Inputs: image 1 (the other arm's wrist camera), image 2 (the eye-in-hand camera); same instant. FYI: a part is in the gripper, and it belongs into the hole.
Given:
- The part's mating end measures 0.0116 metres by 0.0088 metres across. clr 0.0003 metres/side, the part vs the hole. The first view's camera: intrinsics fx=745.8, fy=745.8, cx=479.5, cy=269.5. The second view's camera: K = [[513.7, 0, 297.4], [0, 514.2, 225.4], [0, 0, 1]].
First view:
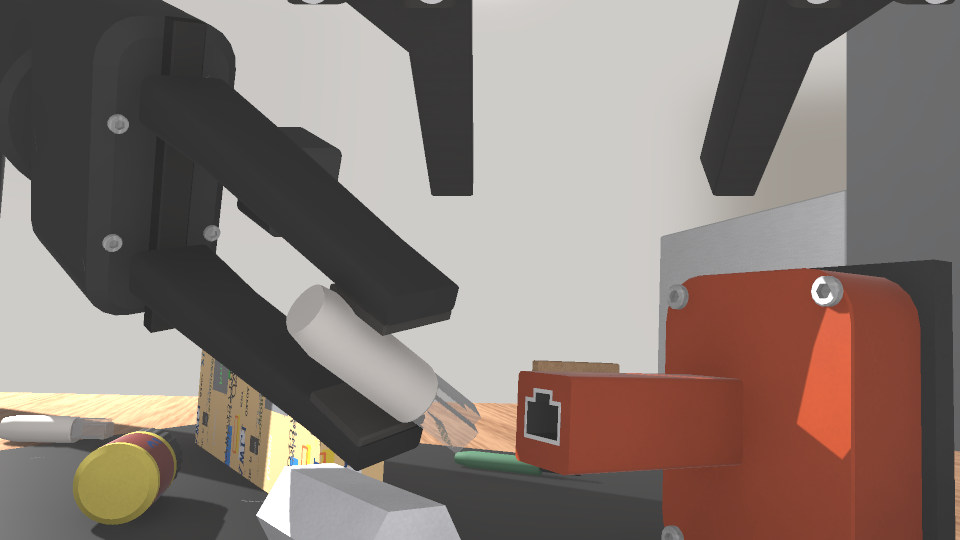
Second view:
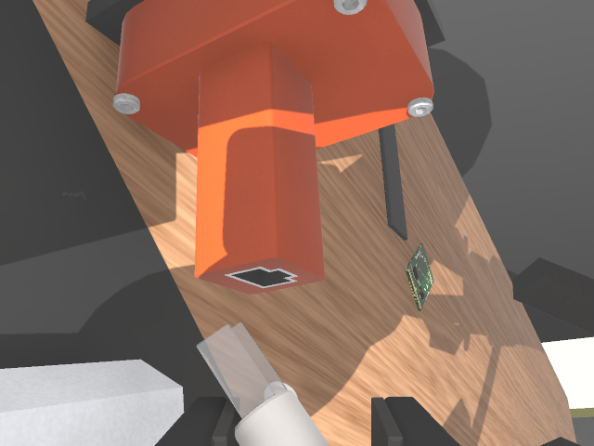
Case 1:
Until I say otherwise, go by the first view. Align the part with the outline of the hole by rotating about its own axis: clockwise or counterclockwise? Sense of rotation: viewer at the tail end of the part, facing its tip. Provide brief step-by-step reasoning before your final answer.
Across its tip, its midline runs from [446, 441] to [474, 414]
Matched to the hole, that would run from [451, 445] to [469, 410]
So it's rolled about 30° clockwise
=> Counterclockwise
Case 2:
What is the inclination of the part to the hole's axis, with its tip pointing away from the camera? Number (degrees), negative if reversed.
17
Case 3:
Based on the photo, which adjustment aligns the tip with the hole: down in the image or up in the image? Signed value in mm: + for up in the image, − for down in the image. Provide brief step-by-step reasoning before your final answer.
Tip at [460, 428], hole at [541, 420]
Gap along the axis ≈ 14.1 mm
Pushed straight in, it lands at [514, 426]
Its miss has a component of 6.3 px down in the image
Scale that way ≈ 4.55 px/mm
Offset = 6.3 / 4.55 = 1.4 mm
=> 1.4
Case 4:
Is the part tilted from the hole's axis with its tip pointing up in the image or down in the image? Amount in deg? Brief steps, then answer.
Tip at [460, 428]
30 mm back along its center line: [366, 355]
If it were straight, that would be at [329, 430]
The difference has a component of 73.5 px up in the image
At about 5.01 px/mm, that's 73.5 / 5.01 = 14.7 mm
Its tail end leans asin(14.7 / 30) = 29° that way, so its tip points down in the image
=> 29° down
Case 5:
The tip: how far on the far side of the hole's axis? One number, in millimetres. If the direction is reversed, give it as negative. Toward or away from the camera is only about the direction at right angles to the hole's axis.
11.4
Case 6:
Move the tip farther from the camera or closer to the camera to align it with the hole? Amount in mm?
11.4 mm closer
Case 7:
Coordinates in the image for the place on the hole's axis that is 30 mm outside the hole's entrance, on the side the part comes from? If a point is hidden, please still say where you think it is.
[415, 422]
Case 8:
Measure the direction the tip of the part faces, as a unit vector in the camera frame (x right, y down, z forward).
[0.62, 0.59, 0.52]
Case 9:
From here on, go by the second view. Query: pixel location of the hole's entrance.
[262, 278]
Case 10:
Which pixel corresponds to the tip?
[217, 342]
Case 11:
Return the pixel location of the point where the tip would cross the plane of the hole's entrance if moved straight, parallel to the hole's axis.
[217, 268]
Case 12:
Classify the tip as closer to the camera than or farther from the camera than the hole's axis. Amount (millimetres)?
7.3 mm closer
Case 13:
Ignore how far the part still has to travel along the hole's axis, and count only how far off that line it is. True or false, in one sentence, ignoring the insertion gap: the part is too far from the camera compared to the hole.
False, it is not too far from the camera.
